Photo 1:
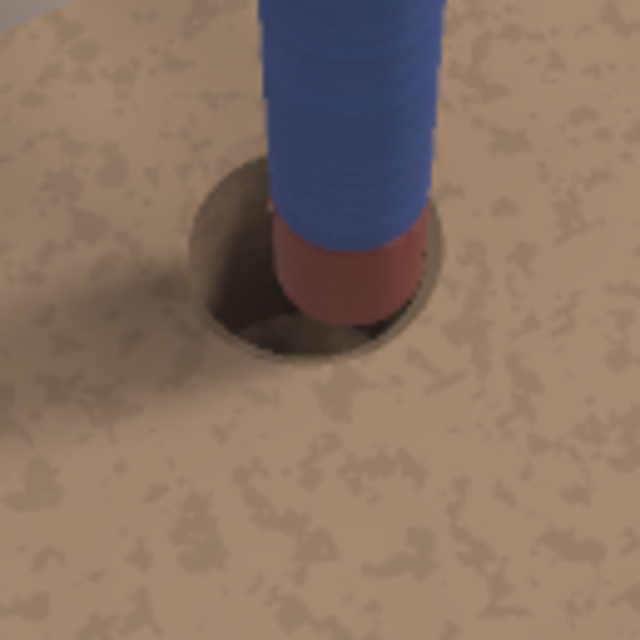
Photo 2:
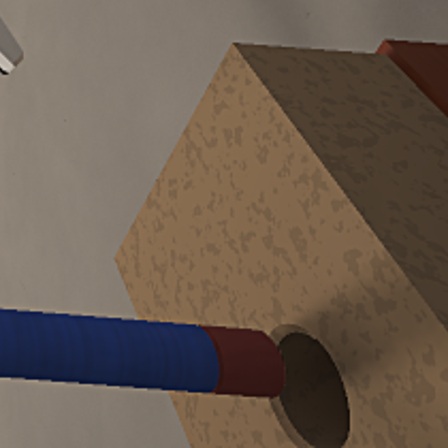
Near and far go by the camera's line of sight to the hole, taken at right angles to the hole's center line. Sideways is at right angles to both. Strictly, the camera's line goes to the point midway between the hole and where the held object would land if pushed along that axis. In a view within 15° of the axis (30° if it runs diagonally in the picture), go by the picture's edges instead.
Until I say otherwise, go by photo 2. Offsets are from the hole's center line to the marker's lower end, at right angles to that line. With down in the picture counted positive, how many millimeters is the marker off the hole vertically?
-3.9 mm
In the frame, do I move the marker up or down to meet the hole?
down
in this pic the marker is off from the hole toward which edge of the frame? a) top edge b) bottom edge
a
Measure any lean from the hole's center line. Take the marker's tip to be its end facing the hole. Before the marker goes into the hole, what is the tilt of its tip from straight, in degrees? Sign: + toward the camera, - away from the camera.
-2°
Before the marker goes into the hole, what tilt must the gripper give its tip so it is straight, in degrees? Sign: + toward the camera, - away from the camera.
+2°
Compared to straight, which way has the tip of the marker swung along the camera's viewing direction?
Away from the camera
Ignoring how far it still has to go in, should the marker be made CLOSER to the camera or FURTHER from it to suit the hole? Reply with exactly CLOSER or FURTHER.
CLOSER
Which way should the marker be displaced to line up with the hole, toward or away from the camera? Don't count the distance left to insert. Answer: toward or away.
toward
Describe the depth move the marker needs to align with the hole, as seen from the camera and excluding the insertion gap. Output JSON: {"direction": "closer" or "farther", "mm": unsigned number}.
{"direction": "closer", "mm": 3.1}
